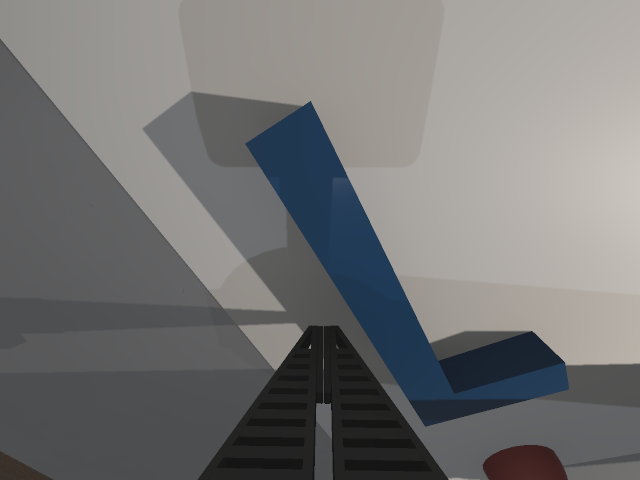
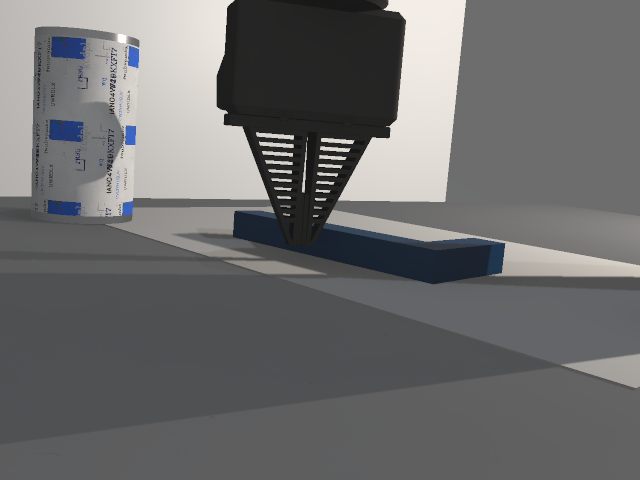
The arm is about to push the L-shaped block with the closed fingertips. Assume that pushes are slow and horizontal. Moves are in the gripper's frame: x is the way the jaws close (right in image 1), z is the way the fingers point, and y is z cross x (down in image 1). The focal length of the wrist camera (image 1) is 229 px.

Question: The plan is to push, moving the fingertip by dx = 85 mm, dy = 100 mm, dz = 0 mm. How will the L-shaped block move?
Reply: It slides along with almost no turn.

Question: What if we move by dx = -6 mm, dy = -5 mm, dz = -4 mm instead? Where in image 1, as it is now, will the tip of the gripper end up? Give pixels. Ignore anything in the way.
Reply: (308, 329)

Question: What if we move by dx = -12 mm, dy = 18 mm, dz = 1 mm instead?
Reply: (299, 357)

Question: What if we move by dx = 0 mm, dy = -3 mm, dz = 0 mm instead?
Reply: (324, 326)
